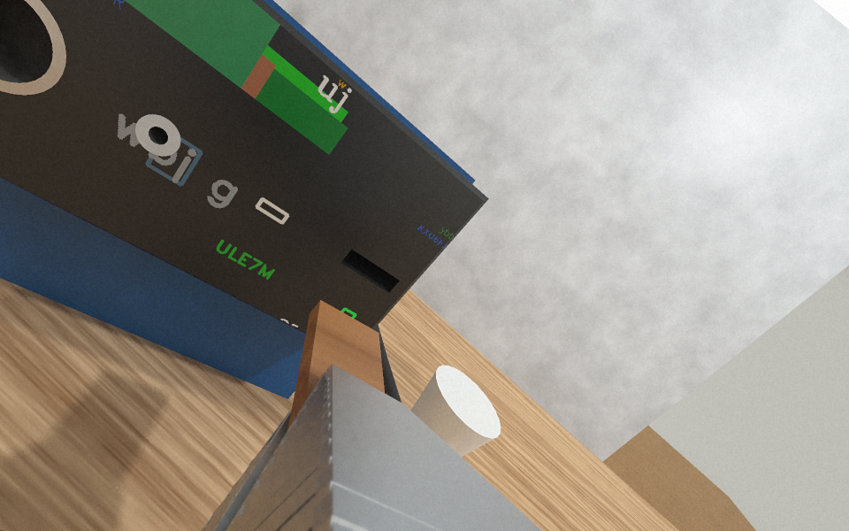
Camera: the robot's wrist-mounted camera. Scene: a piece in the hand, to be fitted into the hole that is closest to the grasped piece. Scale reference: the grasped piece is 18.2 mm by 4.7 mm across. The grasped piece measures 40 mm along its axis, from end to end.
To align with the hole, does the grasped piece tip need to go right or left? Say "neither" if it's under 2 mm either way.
right
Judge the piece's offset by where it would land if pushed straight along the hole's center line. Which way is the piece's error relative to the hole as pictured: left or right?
Left
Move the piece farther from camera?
No
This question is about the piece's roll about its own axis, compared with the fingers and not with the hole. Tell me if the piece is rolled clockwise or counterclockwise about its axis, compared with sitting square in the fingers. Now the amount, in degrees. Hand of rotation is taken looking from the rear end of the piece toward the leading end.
0°
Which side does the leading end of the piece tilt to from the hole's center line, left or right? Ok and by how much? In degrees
0°
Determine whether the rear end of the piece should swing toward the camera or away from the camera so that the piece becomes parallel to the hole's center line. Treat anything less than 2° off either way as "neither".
neither
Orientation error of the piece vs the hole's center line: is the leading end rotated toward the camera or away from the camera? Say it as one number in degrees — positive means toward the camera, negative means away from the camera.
0
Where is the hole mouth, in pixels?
(371, 271)
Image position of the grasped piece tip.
(345, 322)
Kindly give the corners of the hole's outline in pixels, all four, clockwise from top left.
(351, 249), (400, 280), (389, 293), (340, 262)
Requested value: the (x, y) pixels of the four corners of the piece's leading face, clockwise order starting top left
(320, 299), (378, 332), (368, 344), (309, 312)
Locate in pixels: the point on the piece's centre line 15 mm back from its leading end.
(344, 361)
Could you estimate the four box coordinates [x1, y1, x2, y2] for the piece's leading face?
[309, 299, 378, 344]
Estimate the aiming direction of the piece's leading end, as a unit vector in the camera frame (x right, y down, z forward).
[-0.17, -0.44, 0.88]
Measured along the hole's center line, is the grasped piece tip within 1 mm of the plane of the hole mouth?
no
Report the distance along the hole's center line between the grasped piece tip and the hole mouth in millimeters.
26.0 mm
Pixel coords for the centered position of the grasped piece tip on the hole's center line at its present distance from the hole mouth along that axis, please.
(375, 316)
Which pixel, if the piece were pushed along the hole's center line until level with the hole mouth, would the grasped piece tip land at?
(347, 276)
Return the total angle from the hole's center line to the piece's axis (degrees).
0°
